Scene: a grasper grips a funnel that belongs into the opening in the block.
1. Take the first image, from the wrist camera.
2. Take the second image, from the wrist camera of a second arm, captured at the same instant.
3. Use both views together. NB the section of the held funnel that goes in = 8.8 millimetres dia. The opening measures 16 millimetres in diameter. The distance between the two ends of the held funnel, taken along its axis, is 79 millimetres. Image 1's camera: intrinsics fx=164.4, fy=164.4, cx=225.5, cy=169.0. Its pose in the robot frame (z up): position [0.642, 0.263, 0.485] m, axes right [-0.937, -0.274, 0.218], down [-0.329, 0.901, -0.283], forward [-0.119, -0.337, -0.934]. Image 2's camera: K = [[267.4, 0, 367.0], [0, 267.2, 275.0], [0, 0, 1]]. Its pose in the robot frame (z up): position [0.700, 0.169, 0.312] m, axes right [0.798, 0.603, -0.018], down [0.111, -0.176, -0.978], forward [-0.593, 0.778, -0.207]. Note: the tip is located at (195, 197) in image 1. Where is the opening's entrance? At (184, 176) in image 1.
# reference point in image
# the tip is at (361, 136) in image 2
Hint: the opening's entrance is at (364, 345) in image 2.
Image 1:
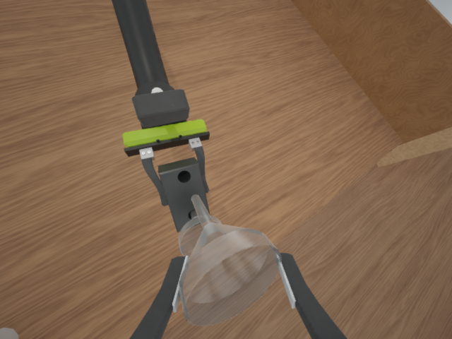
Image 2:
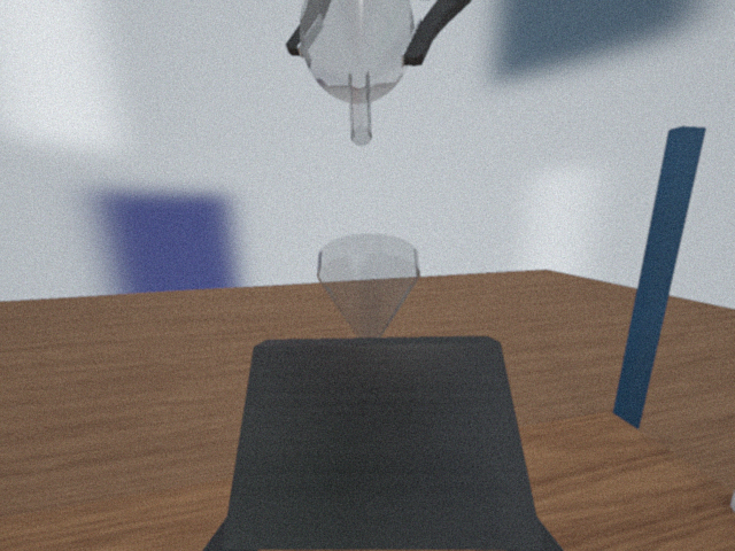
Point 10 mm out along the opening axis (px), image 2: (364, 306)
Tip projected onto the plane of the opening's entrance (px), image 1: (183, 173)
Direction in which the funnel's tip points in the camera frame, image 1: [-0.41, -0.39, 0.82]
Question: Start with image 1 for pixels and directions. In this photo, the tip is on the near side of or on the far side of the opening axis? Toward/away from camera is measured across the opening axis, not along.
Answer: Near side
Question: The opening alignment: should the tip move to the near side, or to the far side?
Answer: Far side
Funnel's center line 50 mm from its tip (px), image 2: (358, 64)
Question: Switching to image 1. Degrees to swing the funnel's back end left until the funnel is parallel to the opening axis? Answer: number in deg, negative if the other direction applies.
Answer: 1
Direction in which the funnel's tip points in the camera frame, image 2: [0.04, 0.87, -0.50]
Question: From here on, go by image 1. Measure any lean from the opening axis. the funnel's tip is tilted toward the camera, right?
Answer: yes
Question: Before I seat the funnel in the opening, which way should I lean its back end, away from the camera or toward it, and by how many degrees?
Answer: Toward the camera, by 6 degrees.
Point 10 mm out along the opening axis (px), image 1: (185, 179)
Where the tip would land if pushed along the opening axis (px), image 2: (361, 342)
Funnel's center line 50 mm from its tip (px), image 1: (216, 241)
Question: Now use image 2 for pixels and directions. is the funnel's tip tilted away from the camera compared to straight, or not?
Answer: no
